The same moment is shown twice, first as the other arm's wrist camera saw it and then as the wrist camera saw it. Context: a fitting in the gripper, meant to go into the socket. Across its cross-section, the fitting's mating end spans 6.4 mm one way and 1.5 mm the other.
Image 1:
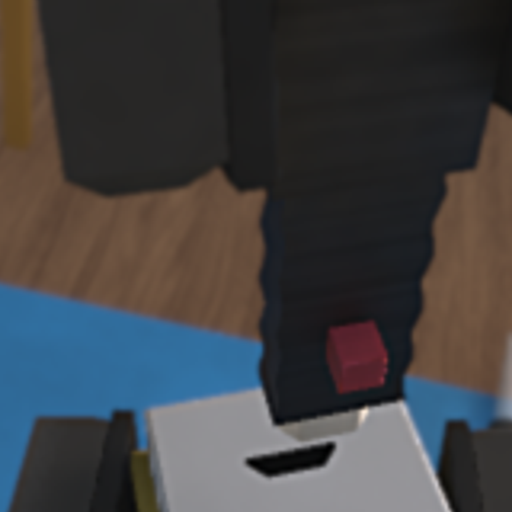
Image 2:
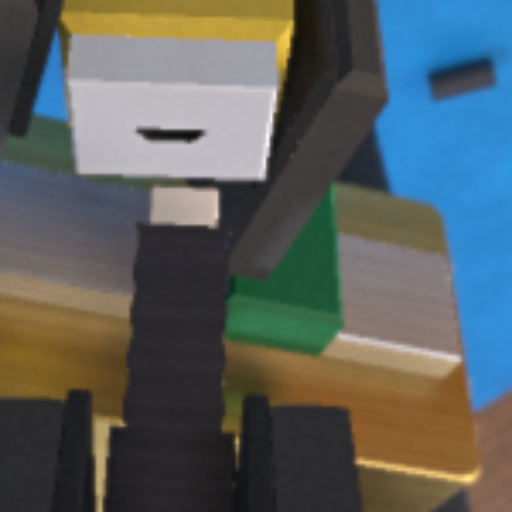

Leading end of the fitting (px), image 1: (325, 428)
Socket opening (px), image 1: (293, 461)
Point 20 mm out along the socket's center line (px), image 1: (306, 265)
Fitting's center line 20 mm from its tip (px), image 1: (347, 219)
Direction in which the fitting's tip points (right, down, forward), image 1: [-0.03, 0.69, 0.72]
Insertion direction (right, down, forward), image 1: [-0.04, 0.72, 0.69]
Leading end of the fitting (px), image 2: (185, 192)
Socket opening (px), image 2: (170, 135)
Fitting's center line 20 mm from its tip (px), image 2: (175, 383)
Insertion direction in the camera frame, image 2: [0.04, -0.85, 0.53]
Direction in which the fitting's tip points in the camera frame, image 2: [0.05, -0.87, 0.49]
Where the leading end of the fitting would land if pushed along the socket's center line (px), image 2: (187, 146)
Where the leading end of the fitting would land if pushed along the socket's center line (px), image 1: (321, 475)

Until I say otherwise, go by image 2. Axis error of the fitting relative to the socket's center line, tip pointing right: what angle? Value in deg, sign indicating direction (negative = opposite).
1

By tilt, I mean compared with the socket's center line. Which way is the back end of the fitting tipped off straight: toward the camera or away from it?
The back end is tipped away from the camera.

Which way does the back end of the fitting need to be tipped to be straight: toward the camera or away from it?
The back end needs to be tipped toward the camera.

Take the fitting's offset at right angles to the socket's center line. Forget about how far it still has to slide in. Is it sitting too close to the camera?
No

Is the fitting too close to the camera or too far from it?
Too far

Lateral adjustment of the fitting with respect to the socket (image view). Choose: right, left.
Left

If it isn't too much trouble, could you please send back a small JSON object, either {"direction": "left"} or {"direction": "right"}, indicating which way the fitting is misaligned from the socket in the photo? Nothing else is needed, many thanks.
{"direction": "right"}

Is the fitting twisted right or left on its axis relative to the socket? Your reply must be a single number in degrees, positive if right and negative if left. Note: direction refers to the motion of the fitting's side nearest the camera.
0

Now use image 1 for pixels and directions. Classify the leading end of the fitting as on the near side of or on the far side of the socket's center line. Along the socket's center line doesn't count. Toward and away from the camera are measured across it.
Near side

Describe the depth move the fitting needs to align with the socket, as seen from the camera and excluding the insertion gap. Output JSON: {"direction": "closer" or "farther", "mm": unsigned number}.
{"direction": "farther", "mm": 1.0}
